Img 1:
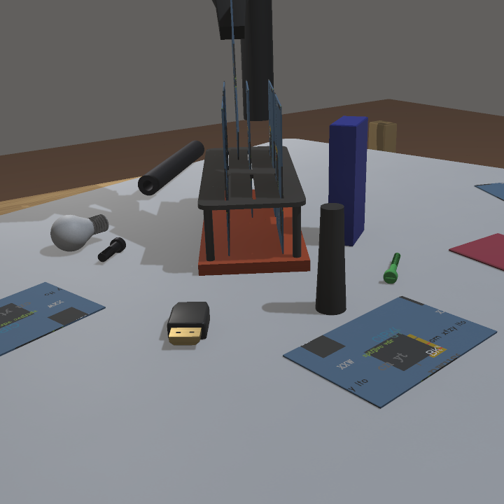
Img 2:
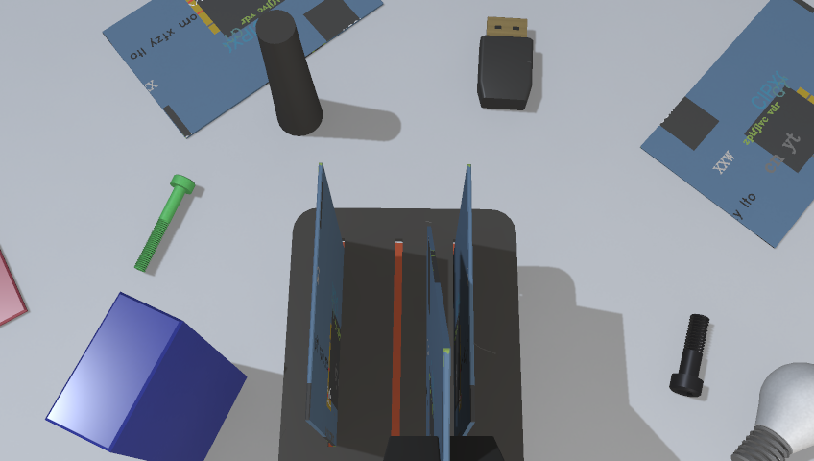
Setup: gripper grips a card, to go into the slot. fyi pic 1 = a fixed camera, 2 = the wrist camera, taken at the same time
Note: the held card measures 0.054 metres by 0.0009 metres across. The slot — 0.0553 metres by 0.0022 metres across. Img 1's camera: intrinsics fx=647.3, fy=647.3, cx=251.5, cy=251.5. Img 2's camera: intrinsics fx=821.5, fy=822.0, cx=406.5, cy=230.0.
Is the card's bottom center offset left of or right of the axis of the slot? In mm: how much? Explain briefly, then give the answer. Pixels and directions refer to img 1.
Bottom at (238, 147), slot at (252, 186)
Gap along the axis ≈ 23.2 mm
Pushed straight in, it lands at (239, 184)
Its miss has a component of 12.9 px left
Scale that way ≈ 1.64 px/mm
Offset = 12.9 / 1.64 = 7.9 mm
Answer: left, 7.9 mm

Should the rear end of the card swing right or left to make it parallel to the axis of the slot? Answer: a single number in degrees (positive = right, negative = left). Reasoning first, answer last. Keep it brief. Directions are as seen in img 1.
Bottom at (238, 147)
50 mm back along its center line: (234, 68)
If it were straight, that would be at (235, 60)
The difference has a component of 1.5 px left
At about 1.69 px/mm, that's 1.5 / 1.69 = 0.9 mm
Its rear end leans asin(0.9 / 50) = 1° that way, so its bottom points right
Answer: 1

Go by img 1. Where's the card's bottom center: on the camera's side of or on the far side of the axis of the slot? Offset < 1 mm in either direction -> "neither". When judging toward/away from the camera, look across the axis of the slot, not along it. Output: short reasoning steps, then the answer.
Img 1: bottom at (238, 147), slot at (252, 186)
Img 2: bottom at (428, 340), slot at (396, 338)
Let g be the gap along the axis, d the offset away from img 1's camera, and s the offset to the right in img 1
s ≈ -7.9 mm
In img 1 it looks 23.7 mm out along the axis: 0.96 g + 0.27 d = 23.7
In img 2 it looks -1.0 mm out along the axis: 0.21 g - 0.97 d + 0.11 s = -1.0
Solving: g = 23.2 mm, d = 5.2 mm
Answer: far side

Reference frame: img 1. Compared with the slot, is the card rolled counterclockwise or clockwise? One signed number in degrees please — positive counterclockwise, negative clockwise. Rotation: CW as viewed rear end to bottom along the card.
1

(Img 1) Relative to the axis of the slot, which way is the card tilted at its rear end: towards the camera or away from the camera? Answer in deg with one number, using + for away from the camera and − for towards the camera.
30

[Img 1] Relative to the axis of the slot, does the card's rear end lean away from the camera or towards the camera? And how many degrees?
away, 30°

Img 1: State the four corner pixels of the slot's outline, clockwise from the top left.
(249, 174), (253, 174), (256, 199), (252, 199)

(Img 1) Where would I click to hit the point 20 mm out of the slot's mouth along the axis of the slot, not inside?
(251, 153)

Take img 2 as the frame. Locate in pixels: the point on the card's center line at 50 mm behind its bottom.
(435, 430)

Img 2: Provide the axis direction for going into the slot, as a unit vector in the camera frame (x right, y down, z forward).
[0.01, 0.33, 0.94]

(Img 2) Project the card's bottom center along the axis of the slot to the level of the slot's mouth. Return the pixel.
(426, 358)

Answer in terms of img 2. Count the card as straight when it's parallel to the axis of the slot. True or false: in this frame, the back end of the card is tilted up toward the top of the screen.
False

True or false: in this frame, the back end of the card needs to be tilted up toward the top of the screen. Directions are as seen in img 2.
True

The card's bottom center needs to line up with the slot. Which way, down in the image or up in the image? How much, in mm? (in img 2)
up, 5.3 mm

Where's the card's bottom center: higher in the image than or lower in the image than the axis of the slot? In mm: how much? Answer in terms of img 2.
lower, 5.3 mm
